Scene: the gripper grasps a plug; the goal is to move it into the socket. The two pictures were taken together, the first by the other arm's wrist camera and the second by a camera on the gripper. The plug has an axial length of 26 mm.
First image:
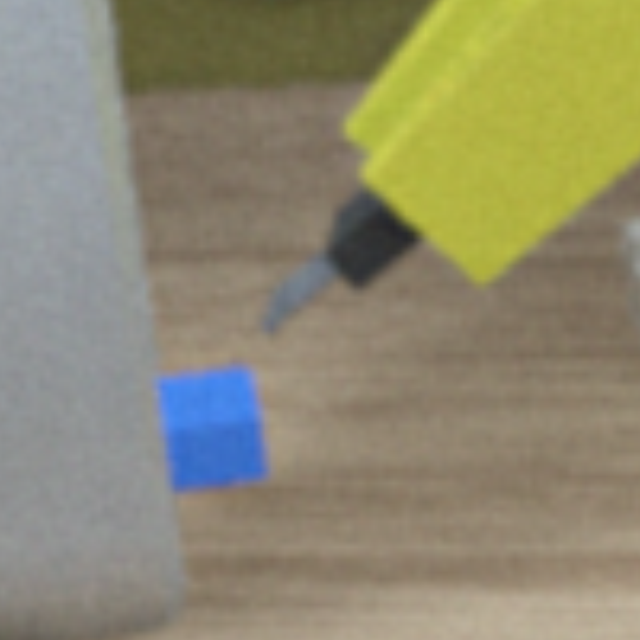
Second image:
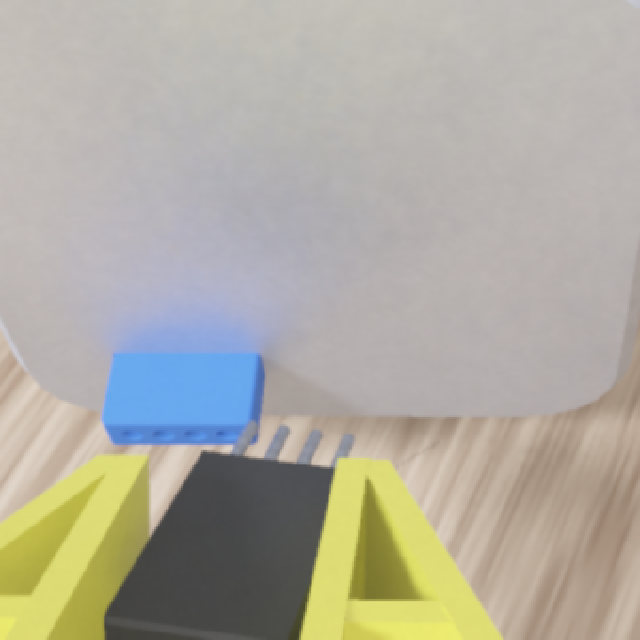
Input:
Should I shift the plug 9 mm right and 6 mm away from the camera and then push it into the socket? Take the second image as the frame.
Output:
Not yet. That move goes the wrong way. Tilt the plug's back end 13° right and 33° away from the camera, pivoting on its tip. Shift the plug 9 mm left and 6 mm away from the camera. Then push it straight in.
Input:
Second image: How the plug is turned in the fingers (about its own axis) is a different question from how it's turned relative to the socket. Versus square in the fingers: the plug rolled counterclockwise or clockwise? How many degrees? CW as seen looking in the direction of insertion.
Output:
clockwise, 2°
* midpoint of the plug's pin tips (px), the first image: (270, 313)
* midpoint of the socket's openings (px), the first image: (259, 421)
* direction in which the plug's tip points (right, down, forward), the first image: [-0.74, 0.63, 0.24]
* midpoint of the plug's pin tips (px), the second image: (300, 432)
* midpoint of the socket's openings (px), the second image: (179, 435)
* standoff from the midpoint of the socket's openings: 2 mm
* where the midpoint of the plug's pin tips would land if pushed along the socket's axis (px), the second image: (302, 410)
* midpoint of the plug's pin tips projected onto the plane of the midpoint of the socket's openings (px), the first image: (243, 317)
